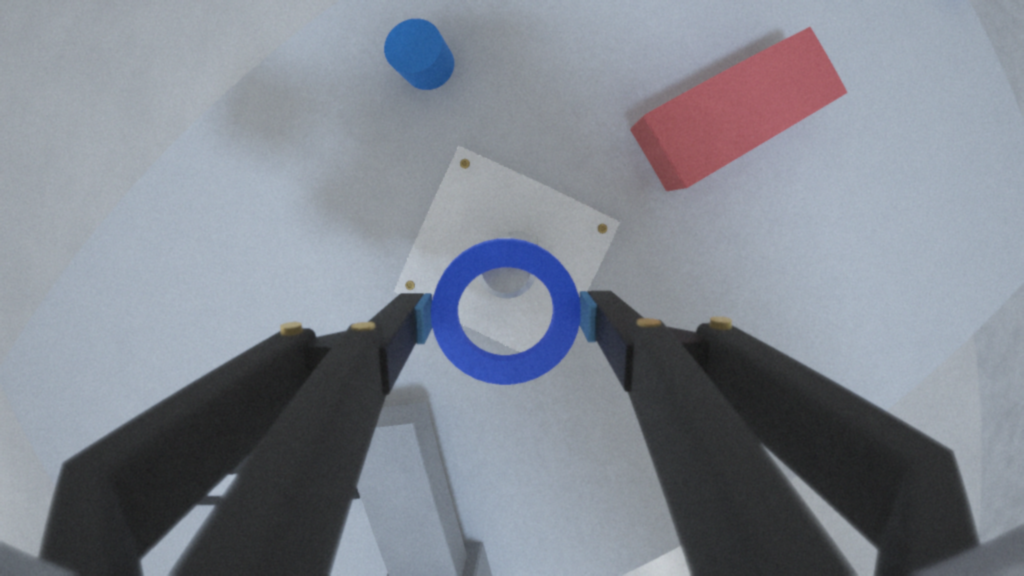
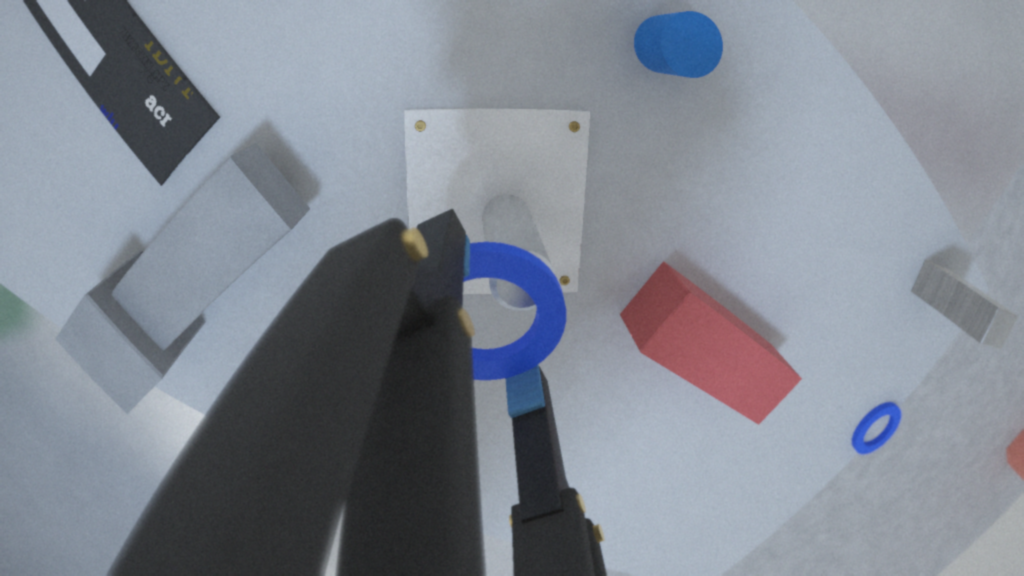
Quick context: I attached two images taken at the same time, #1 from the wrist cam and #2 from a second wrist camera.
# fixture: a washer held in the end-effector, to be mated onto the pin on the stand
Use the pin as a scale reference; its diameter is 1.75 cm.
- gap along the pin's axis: 0.0047 m
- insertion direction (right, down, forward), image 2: [-0.08, -0.44, 0.90]
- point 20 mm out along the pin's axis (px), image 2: (532, 322)
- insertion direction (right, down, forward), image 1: [0.07, -0.14, 0.99]
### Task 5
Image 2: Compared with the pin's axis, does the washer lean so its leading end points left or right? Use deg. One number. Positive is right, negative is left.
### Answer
3
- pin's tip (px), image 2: (523, 284)
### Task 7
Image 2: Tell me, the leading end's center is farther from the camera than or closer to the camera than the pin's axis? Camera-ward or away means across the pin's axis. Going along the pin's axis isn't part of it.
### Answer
farther
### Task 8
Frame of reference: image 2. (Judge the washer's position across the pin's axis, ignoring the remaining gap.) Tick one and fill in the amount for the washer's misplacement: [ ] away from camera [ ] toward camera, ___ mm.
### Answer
Away from camera, 3.2 mm
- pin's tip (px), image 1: (506, 268)
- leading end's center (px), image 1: (505, 310)
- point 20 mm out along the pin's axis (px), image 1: (499, 277)
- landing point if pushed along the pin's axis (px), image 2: (485, 301)
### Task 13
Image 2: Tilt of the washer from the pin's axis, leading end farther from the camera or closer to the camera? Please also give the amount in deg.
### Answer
closer, 7°
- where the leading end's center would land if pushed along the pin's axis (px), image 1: (506, 307)
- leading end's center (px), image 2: (486, 310)
